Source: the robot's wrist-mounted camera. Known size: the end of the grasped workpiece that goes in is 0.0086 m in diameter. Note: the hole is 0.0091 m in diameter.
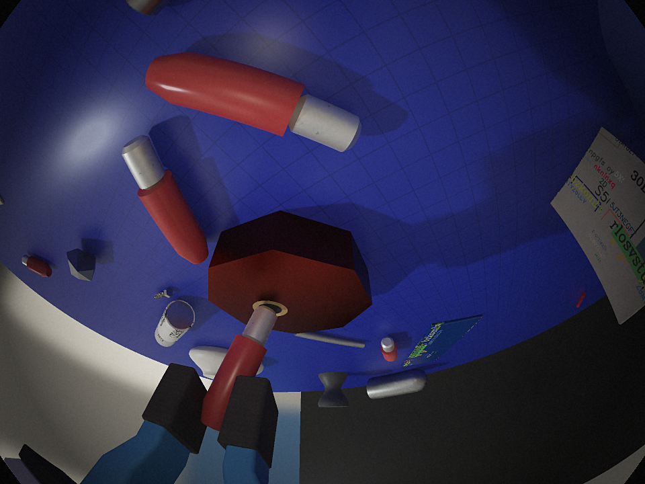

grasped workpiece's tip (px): (267, 310)
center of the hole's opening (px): (270, 308)
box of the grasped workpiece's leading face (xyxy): [260, 305, 275, 314]
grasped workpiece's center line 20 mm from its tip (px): (243, 358)
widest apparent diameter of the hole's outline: 24 px
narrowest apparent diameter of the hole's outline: 10 px
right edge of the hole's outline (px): (281, 310)
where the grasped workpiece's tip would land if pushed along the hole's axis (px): (268, 304)
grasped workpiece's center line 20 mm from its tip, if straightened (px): (261, 363)

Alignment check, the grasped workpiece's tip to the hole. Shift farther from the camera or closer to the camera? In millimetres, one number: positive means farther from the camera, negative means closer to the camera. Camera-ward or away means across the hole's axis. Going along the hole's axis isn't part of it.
3.4

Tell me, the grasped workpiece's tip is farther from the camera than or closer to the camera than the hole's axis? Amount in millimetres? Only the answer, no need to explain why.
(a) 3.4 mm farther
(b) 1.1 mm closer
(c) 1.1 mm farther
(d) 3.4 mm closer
d

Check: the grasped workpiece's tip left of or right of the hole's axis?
left

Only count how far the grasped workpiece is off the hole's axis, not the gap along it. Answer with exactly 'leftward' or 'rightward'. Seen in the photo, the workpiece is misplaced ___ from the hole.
leftward

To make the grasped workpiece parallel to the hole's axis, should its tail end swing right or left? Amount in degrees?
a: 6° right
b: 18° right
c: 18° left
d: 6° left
b

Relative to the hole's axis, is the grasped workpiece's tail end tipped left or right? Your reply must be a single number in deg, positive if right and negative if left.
-18
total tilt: 18°
